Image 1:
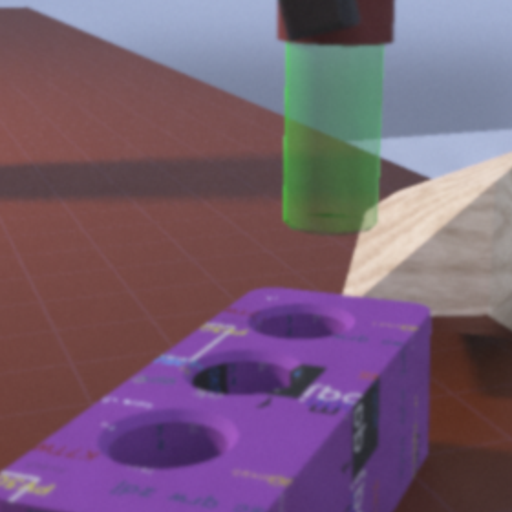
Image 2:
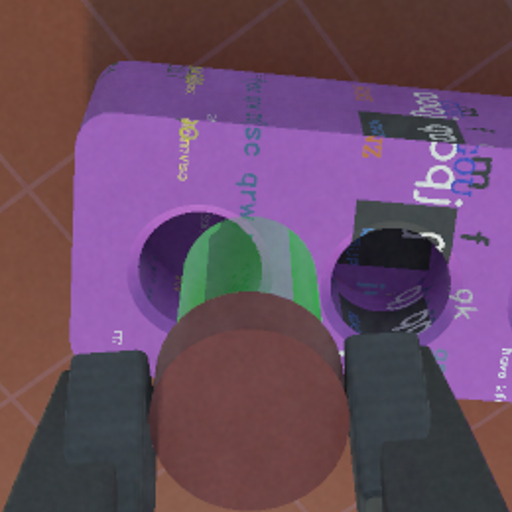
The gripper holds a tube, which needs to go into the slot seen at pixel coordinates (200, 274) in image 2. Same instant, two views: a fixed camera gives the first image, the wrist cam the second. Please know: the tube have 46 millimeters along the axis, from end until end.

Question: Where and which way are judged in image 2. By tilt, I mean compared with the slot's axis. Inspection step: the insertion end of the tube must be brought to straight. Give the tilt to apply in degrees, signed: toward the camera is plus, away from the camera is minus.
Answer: 1.7°
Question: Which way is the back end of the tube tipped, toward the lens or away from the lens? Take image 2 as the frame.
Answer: Toward the lens
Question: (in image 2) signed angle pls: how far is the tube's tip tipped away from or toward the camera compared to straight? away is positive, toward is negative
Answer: +1.7°
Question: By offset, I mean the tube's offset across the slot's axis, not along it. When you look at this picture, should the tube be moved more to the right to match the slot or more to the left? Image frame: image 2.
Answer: left
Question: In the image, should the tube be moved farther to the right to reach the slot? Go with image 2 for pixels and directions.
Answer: No
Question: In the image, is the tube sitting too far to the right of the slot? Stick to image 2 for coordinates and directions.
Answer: Yes
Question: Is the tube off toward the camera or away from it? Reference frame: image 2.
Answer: toward
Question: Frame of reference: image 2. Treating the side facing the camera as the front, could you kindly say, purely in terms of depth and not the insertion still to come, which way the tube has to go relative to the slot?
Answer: Toward the back
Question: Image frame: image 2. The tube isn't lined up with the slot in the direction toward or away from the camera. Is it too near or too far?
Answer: Too near
